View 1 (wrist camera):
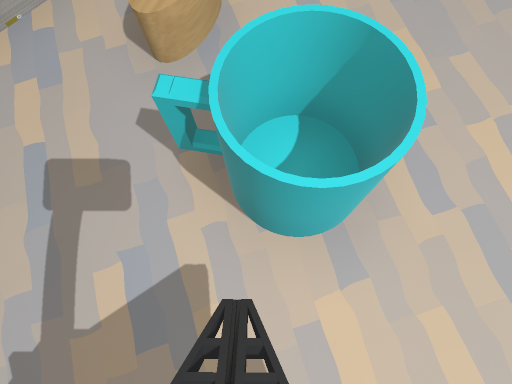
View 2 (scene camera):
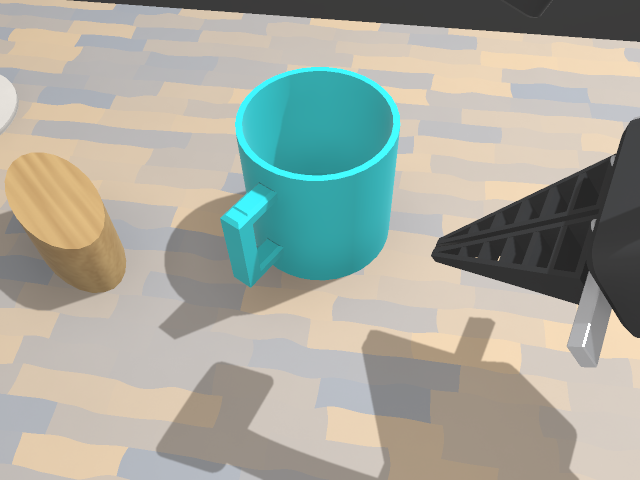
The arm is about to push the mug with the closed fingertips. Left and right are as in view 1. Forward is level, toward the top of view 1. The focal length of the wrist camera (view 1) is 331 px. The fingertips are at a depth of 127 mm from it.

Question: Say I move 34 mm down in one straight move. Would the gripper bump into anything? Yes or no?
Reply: No
